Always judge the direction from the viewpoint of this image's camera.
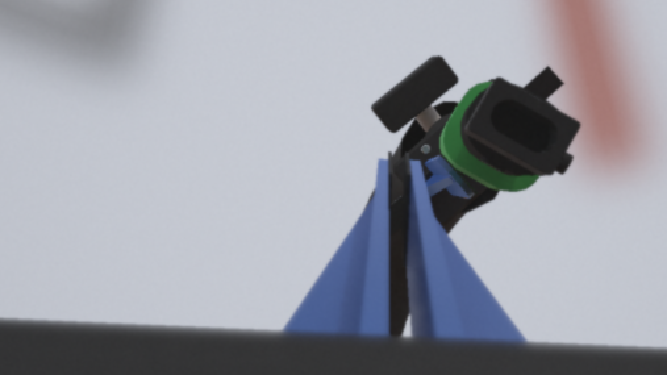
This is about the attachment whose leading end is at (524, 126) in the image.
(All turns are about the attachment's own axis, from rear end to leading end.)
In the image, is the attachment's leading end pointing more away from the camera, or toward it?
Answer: Toward
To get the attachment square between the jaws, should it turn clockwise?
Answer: Yes
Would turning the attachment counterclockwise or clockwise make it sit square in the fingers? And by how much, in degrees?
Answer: Clockwise, 18°
